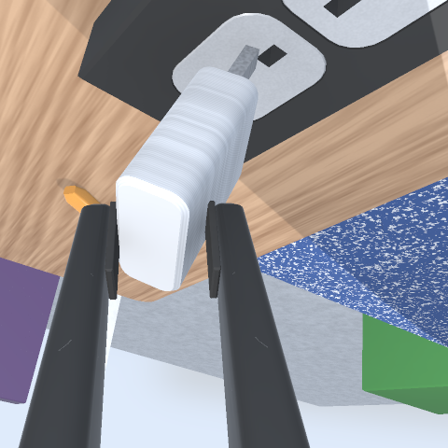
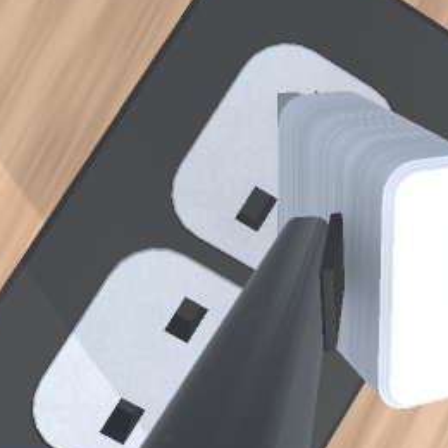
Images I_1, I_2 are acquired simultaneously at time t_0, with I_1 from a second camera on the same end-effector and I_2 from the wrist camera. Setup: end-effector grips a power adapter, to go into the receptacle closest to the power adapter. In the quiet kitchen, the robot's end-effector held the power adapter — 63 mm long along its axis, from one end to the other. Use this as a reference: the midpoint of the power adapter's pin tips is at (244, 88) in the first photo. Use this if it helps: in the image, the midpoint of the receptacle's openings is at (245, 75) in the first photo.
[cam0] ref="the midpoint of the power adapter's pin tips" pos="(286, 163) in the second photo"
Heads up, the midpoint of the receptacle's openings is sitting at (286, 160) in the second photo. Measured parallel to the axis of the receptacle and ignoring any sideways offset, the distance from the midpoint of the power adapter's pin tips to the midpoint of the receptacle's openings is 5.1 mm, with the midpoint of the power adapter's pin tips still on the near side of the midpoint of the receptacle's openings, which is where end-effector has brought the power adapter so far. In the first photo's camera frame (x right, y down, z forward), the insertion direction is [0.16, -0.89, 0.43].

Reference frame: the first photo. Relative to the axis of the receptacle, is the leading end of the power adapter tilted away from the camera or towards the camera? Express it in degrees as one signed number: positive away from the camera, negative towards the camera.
14
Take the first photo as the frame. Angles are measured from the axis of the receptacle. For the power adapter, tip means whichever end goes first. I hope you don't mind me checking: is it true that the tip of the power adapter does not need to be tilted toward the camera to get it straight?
No
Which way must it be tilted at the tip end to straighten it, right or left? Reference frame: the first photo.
left
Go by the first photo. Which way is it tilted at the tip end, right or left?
right
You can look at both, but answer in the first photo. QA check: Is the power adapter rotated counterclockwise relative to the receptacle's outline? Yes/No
Yes
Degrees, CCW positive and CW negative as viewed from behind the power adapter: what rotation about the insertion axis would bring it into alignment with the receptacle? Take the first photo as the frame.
-35°
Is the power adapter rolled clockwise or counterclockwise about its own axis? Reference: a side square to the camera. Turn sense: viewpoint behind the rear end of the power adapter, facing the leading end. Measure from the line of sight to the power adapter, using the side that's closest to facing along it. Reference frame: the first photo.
counterclockwise
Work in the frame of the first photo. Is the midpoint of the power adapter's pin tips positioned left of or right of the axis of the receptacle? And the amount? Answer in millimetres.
0.3 mm right
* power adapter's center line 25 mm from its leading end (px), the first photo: (212, 140)
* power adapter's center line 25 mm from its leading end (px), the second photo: (335, 203)
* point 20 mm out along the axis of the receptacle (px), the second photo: (293, 168)
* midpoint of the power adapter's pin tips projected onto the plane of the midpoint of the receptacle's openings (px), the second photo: (285, 161)
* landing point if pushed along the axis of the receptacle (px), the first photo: (246, 75)
